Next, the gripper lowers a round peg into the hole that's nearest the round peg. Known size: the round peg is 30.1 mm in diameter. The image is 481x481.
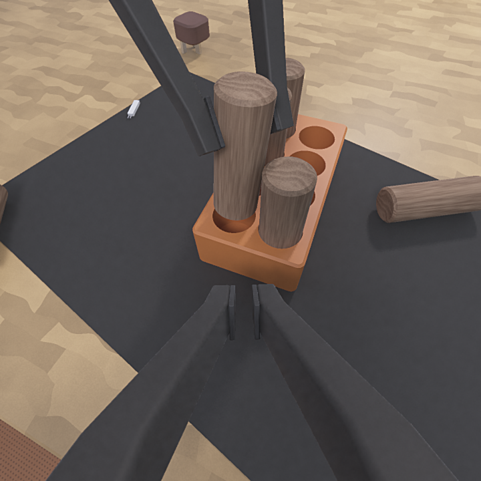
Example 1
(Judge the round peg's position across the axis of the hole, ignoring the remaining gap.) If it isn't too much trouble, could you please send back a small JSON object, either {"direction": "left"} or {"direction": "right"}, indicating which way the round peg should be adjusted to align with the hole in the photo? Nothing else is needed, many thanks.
{"direction": "left"}

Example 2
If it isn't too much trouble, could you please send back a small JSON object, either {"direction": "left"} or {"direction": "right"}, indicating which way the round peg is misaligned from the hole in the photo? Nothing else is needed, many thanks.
{"direction": "right"}

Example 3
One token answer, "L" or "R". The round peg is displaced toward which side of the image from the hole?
R

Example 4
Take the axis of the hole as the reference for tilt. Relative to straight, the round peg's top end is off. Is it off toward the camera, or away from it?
away

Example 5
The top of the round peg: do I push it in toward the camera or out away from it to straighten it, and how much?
In toward the camera, 3 degrees

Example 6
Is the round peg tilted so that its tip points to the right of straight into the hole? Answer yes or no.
no

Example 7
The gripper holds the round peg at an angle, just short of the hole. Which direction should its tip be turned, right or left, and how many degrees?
Right, 5 degrees

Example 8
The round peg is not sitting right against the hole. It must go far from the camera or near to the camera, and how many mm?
Near to the camera, by 1.7 mm.

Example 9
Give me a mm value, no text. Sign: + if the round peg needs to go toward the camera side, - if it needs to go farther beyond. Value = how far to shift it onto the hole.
1.7
